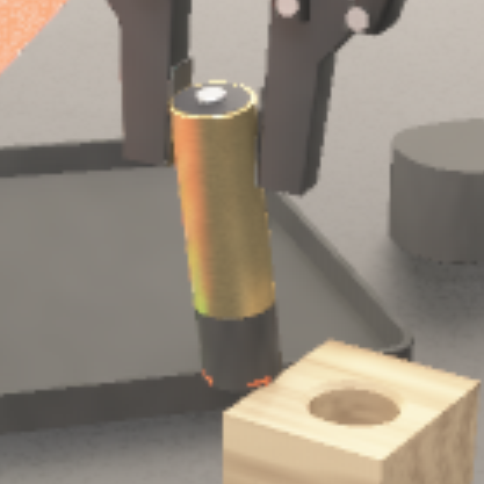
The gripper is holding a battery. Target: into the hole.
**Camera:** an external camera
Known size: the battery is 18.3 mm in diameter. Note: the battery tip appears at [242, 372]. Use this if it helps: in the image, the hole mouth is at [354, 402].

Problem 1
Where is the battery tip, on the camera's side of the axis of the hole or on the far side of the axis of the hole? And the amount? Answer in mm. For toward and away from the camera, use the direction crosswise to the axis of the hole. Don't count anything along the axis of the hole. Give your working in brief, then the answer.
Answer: Lower end at [242, 372], hole at [354, 402]
Gap along the axis ≈ 2.0 mm
Pushed straight in, it lands at [242, 380]
Its miss has a component of 17.4 px away from the camera
Scale that way ≈ 1.91 px/mm
Offset = 17.4 / 1.91 = 9.1 mm
Answer: far side, 9.1 mm

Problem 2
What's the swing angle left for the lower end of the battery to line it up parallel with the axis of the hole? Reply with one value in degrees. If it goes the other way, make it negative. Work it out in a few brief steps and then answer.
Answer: Lower end at [242, 372]
50 mm back along its center line: [219, 166]
If it were straight, that would be at [244, 158]
The difference has a component of 24.6 px left
At about 4.7 px/mm, that's 24.6 / 4.7 = 5.2 mm
Its upper end leans asin(5.2 / 50) = 6° that way, so its lower end points right
Answer: 6

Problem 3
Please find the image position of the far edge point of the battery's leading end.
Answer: [243, 352]

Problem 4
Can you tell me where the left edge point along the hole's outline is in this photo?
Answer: [308, 400]
